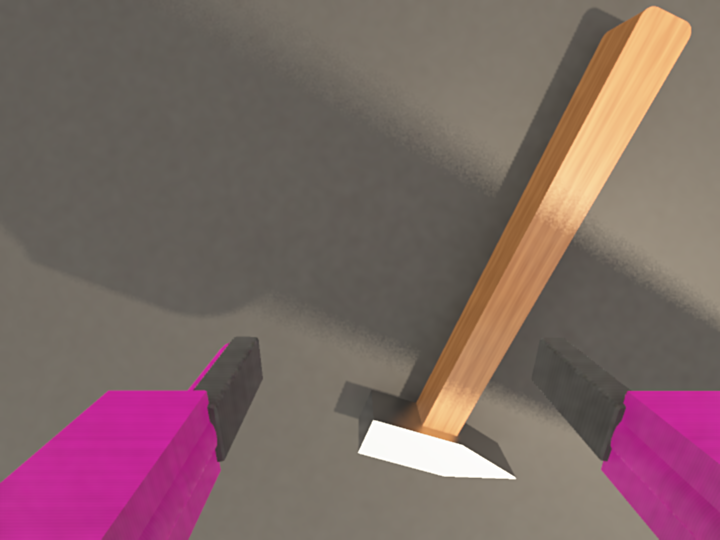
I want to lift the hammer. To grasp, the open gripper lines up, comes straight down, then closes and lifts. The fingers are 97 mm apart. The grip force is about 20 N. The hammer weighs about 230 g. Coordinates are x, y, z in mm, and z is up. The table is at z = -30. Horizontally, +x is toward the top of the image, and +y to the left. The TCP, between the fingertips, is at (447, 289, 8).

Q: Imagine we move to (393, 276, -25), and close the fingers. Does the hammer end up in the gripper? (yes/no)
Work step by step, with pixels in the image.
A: Open fingertips: (315, 410) and (502, 410)
Their height above the table: 5 mm
Way in: clear.
The fingers overlap it by 16 mm from their tips.
Width at the pads: 52 mm
Once gripped, the pads press on it about 20° from head-on.
Weight: about 230 g
Center of mass: (434, 417), 9 mm horizontally from the middle of where it's gripped
The pads can hold that.
Answer: yes

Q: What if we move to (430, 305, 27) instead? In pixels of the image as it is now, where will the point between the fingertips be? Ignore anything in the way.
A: (352, 441)
